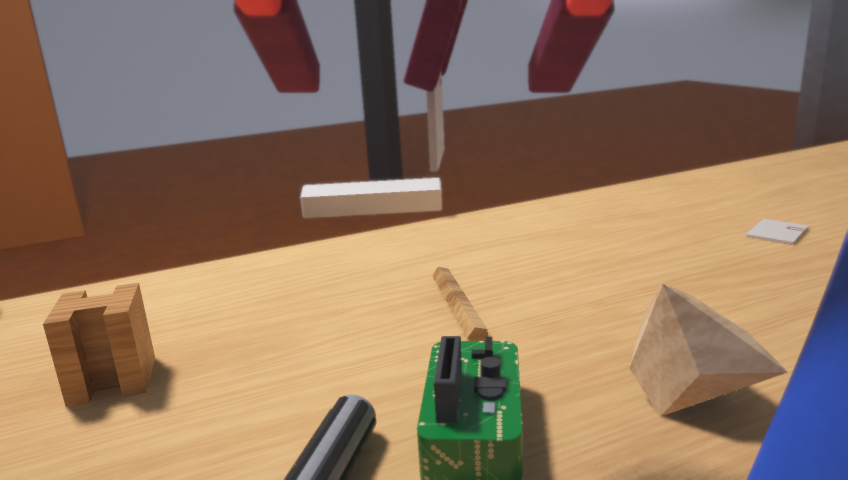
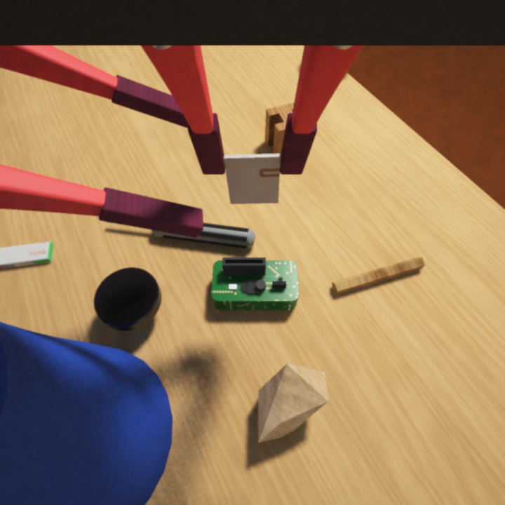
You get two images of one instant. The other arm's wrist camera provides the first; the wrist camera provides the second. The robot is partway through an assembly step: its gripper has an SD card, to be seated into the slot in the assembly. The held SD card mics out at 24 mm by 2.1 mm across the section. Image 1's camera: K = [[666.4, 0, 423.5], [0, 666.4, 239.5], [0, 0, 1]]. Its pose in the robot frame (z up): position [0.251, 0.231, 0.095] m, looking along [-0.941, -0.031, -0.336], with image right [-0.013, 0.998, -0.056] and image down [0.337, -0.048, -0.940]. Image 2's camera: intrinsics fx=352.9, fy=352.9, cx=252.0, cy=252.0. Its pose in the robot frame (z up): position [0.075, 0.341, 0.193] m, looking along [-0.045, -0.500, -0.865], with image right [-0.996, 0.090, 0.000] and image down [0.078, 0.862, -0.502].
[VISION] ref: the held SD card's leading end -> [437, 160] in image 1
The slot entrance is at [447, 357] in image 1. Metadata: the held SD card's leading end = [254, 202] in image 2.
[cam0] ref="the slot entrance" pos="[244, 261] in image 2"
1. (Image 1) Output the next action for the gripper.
Tilt the SD card's top 2 deg away from the camera, pivoting on its bottom. Move the SD card 6 mm toward the camera. Then slide it straight in.
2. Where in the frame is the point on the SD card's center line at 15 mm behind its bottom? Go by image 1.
[435, 107]
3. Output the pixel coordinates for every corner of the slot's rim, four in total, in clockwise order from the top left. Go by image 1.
[446, 338], [455, 338], [449, 379], [440, 379]
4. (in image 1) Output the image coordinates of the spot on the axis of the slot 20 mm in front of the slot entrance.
[445, 298]
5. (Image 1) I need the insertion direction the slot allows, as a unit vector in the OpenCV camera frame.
[0.06, 0.94, 0.34]
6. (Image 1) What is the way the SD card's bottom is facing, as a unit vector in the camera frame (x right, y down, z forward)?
[0.05, 0.93, 0.37]
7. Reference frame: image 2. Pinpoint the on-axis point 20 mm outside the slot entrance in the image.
[243, 245]
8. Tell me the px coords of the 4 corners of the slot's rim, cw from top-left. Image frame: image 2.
[225, 259], [263, 259], [263, 263], [224, 263]
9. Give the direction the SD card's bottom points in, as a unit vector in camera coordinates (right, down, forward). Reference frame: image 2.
[0.04, 0.49, 0.87]
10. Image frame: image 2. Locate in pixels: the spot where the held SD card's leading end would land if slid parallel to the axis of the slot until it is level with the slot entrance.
[253, 260]
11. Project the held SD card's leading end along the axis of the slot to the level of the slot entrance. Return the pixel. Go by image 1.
[446, 347]
